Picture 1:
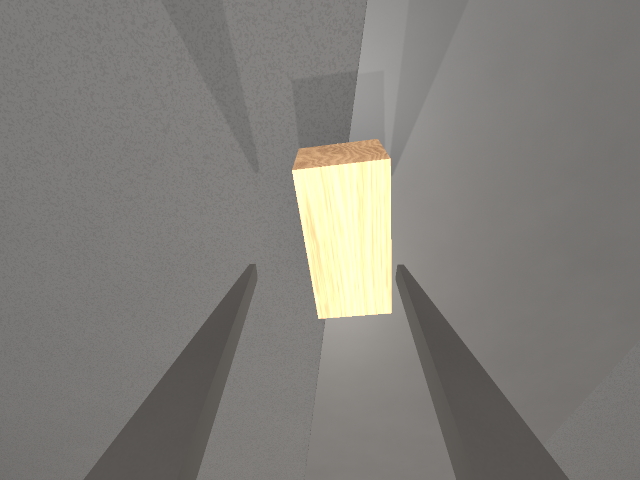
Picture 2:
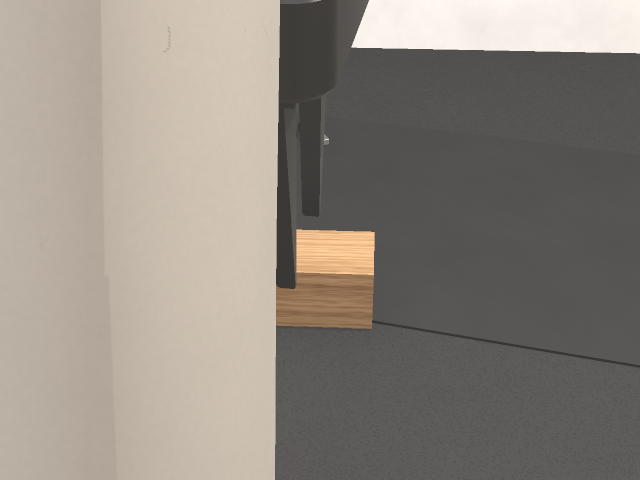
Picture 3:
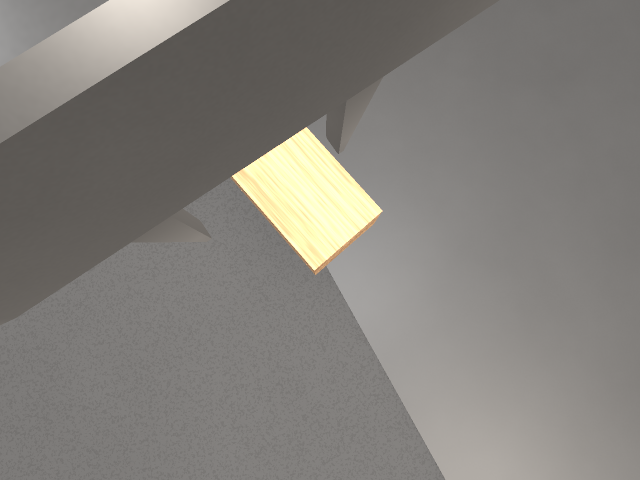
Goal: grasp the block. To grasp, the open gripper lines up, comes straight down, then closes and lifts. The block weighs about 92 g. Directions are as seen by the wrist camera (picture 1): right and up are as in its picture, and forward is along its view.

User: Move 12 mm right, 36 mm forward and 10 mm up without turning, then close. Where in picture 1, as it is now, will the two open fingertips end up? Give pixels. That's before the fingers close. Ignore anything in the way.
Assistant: (288, 248) and (400, 248)

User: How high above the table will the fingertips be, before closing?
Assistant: 11 mm

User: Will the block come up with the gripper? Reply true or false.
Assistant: true

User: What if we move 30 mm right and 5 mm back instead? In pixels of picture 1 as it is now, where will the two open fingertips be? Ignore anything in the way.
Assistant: (317, 271) and (462, 272)

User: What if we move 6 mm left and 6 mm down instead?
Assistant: (244, 281) and (384, 282)

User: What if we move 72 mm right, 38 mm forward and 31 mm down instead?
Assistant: (383, 313) and (495, 314)

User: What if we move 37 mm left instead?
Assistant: (184, 270) and (323, 271)

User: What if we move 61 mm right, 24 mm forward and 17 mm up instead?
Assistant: (369, 236) and (490, 236)

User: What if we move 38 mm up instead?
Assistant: (256, 195) and (396, 195)

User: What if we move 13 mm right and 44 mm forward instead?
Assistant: (290, 263) and (398, 264)

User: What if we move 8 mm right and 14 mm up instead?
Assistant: (271, 241) and (411, 242)
